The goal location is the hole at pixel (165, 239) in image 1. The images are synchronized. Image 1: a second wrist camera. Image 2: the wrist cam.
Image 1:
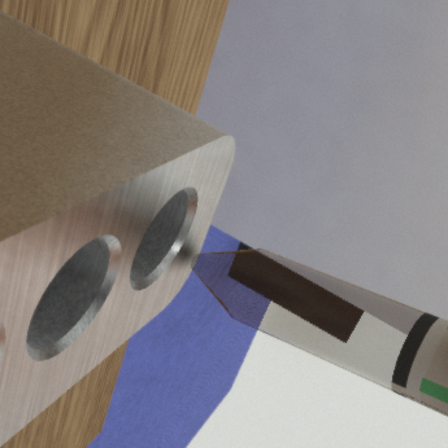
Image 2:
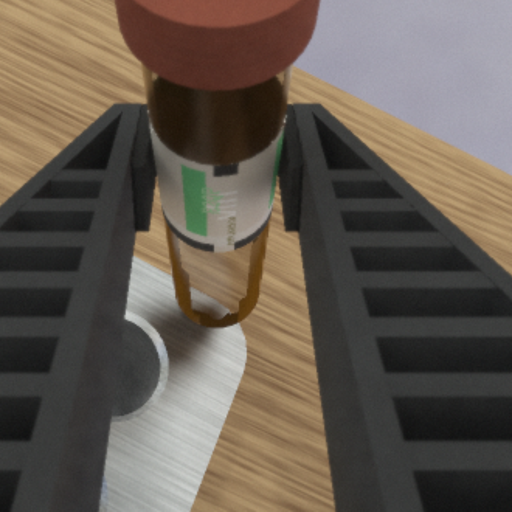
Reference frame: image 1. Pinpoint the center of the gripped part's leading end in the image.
(196, 262)

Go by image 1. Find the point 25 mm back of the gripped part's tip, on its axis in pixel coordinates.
(285, 299)

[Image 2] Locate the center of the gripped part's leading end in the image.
(217, 309)

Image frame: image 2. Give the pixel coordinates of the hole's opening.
(112, 362)

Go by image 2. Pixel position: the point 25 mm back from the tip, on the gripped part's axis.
(217, 269)

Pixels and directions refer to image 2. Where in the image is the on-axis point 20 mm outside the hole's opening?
(136, 326)

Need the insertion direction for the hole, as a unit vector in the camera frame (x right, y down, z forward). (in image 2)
[-0.32, 0.55, 0.77]

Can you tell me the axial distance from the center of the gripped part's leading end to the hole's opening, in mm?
0.9

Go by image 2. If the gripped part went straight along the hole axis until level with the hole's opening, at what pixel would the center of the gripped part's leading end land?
(215, 311)

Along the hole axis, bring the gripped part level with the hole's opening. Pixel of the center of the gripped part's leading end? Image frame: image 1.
(193, 260)

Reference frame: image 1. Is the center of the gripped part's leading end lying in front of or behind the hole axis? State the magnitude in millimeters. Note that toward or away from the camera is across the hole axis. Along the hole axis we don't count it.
25.9 mm behind

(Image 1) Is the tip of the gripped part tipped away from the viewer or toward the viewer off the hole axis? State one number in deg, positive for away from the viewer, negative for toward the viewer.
18.5

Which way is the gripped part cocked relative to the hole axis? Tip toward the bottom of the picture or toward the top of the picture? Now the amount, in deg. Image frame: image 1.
5.8° down

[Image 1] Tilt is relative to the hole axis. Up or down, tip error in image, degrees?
Down 5.8°
